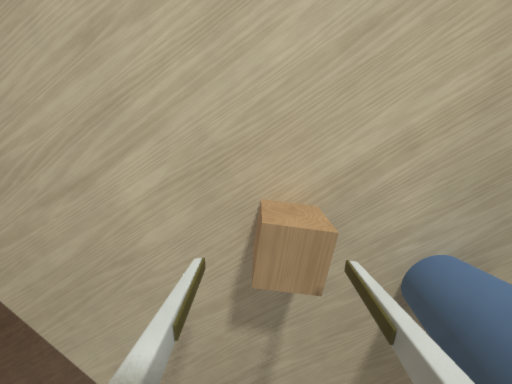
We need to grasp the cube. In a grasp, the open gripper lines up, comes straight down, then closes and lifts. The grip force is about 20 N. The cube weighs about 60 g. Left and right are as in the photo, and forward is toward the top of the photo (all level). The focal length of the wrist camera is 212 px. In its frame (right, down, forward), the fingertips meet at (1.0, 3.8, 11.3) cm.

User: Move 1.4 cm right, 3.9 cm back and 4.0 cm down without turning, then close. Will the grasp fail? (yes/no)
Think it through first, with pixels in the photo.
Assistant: Open fingertips: (239, 276) and (337, 278)
Their height above the table: 2.5 cm
Way in: clear.
The fingers overlap it by 2.1 cm from their tips.
They meet a corner or a slope.
That's too steep for friction to hold.
Answer: yes
